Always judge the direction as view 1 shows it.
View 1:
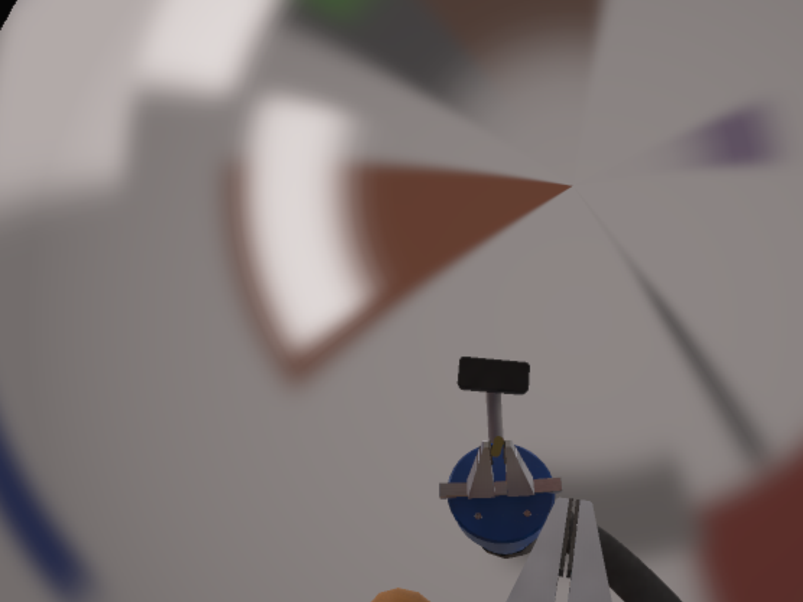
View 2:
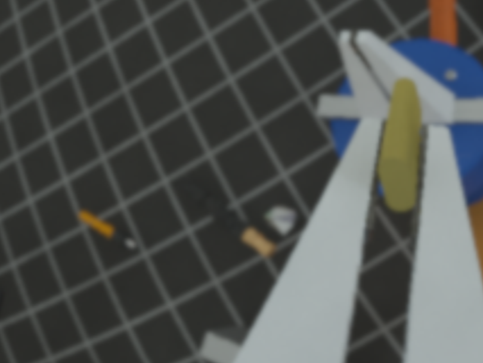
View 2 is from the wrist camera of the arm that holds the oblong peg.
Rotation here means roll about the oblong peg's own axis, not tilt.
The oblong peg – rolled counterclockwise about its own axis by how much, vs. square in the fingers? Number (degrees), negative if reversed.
-18
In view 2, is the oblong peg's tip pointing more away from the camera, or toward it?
away
